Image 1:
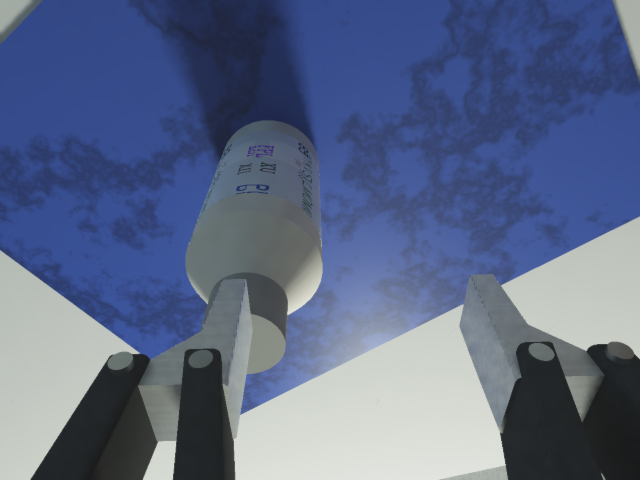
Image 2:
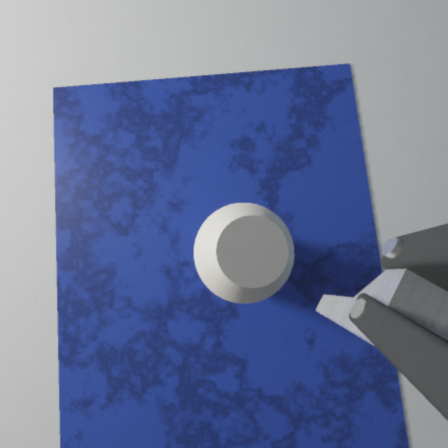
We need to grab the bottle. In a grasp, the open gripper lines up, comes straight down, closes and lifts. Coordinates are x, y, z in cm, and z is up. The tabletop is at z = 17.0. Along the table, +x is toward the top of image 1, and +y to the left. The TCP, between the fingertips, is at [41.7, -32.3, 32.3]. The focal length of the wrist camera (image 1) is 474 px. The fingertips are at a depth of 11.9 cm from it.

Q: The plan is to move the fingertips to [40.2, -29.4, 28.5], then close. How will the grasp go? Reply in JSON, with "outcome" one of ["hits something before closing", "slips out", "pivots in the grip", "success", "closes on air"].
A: {"outcome": "slips out"}

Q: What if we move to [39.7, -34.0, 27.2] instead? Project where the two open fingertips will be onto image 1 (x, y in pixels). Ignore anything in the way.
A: [315, 255] and [463, 252]

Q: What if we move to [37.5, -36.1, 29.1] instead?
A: [376, 333] and [526, 330]

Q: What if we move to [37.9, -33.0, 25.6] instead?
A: [290, 266] and [421, 264]
